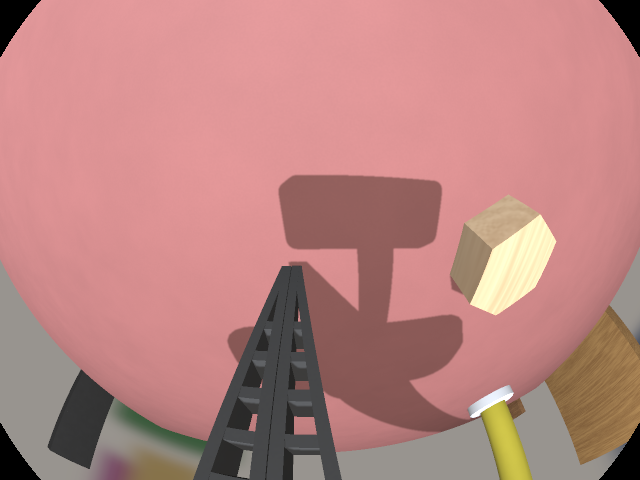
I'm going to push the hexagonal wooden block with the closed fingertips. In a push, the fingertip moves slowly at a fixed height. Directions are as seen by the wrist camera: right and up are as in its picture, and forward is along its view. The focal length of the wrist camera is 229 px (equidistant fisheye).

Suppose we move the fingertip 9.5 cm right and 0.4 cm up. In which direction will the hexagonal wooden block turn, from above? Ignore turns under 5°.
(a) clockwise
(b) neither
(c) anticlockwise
b
